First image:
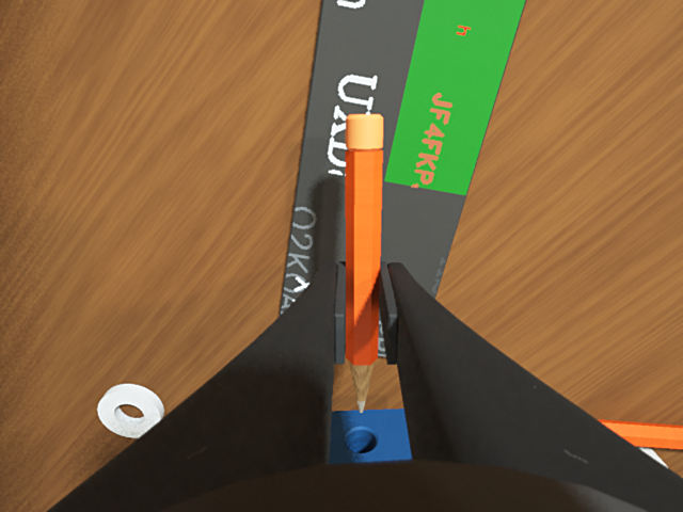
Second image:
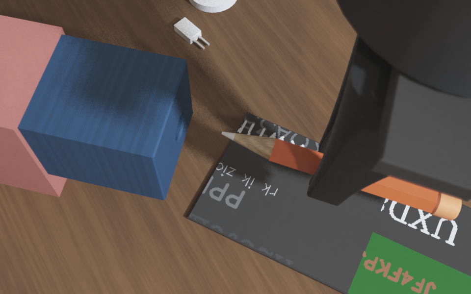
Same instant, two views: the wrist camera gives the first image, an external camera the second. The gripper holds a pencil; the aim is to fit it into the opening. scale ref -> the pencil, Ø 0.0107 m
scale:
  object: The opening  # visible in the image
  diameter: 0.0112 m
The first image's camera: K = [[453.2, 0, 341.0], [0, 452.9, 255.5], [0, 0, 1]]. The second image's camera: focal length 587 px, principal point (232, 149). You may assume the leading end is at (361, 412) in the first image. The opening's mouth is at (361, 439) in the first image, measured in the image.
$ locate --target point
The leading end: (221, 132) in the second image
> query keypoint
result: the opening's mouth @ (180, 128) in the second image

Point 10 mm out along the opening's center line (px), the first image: (360, 419)
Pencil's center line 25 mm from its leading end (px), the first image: (361, 348)
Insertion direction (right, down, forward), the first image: [0.05, 0.90, 0.43]
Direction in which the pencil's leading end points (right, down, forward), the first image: [0.00, 0.95, 0.31]
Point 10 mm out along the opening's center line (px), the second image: (203, 133)
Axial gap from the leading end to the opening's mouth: 18 mm
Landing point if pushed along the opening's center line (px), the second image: (178, 123)
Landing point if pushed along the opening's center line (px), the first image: (362, 449)

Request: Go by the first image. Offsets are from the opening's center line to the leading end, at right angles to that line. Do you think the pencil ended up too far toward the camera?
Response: Yes

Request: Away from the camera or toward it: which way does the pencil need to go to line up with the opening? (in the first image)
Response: away

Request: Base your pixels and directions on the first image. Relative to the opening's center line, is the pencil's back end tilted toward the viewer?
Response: No

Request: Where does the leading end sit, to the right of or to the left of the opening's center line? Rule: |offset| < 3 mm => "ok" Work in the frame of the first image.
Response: ok

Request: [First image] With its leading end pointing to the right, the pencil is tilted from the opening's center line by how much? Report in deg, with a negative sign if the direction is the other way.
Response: -3
